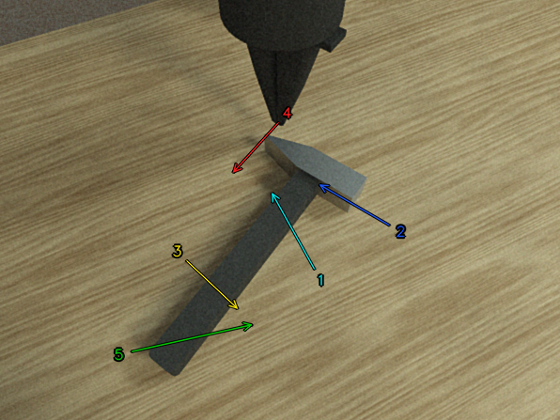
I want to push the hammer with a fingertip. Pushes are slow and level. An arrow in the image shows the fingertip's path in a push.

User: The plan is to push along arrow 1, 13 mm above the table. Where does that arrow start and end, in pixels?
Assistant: From [314, 269] to [272, 193]

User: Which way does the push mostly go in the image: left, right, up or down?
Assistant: up

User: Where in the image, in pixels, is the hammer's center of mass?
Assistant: [310, 182]

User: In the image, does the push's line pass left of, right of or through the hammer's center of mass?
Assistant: Left of it

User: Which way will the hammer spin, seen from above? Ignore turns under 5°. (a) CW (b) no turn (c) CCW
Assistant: a
